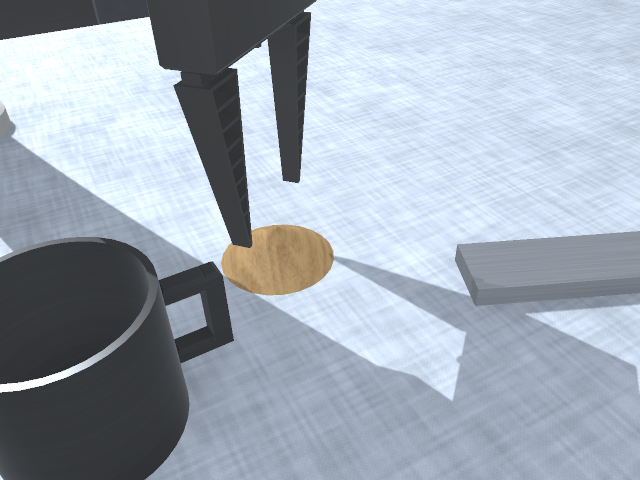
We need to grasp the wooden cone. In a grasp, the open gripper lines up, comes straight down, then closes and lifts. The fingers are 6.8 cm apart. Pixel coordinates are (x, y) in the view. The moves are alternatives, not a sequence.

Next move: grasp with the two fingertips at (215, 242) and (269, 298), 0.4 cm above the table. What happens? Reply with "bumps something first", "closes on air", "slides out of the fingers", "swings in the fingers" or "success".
slides out of the fingers

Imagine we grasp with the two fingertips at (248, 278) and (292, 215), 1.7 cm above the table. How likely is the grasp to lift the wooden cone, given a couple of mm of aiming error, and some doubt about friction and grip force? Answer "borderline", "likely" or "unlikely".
unlikely
